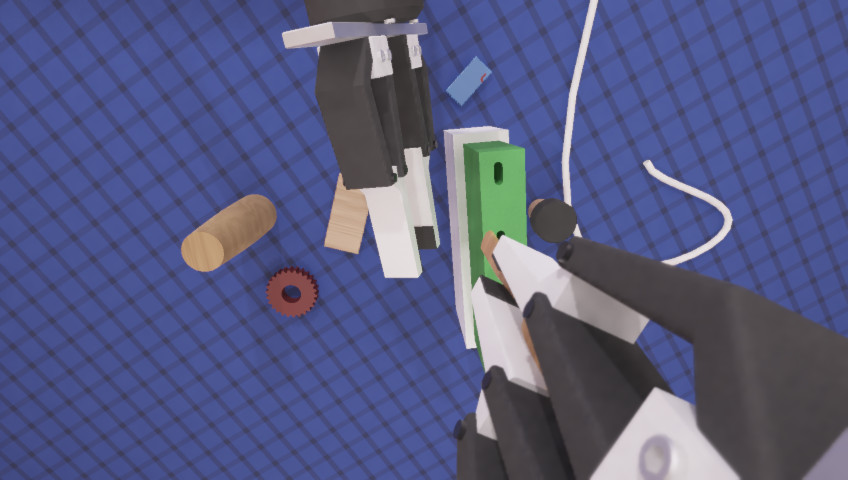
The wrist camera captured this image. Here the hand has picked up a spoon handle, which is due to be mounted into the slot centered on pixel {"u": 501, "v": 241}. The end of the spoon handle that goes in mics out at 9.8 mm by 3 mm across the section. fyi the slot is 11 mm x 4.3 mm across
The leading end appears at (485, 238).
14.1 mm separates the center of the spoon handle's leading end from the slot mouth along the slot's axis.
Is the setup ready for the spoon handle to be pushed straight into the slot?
No. Twist the spoon handle 27° counterclockwise, as seen from its rear end. Move the spoon handle 1.04 cm right and 0.57 cm toward the bottom of the picture. Then push it straight in.

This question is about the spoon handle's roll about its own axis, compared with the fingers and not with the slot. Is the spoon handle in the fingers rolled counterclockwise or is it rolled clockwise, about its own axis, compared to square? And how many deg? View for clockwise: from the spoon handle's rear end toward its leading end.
4° counterclockwise
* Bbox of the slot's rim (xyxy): [496, 230, 505, 251]
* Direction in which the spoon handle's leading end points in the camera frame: [-0.04, -0.27, 0.96]
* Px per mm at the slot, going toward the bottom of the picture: 1.9
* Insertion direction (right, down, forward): [-0.04, -0.27, 0.96]
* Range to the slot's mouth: 23.1 cm
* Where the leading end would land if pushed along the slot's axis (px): (480, 230)
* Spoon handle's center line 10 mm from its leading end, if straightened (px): (489, 244)
